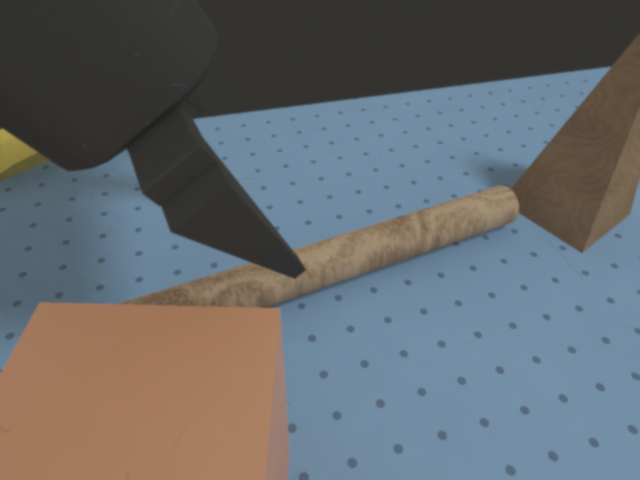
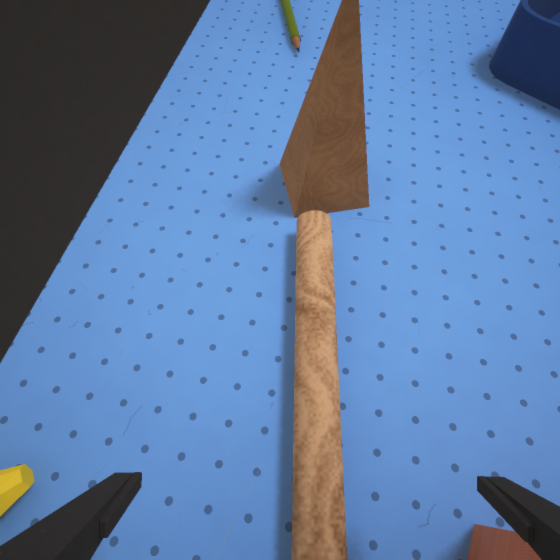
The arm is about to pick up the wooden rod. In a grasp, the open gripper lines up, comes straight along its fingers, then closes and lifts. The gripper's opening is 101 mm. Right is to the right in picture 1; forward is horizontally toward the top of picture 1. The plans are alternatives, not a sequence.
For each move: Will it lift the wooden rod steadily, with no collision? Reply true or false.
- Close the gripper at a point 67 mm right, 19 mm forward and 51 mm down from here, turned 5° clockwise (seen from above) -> false
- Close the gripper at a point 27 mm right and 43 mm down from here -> false
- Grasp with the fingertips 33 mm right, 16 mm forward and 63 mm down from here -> true
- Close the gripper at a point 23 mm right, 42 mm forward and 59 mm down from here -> true
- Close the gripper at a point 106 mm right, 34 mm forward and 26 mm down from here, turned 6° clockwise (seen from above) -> false
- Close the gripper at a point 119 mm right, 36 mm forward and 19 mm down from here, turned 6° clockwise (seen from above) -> false
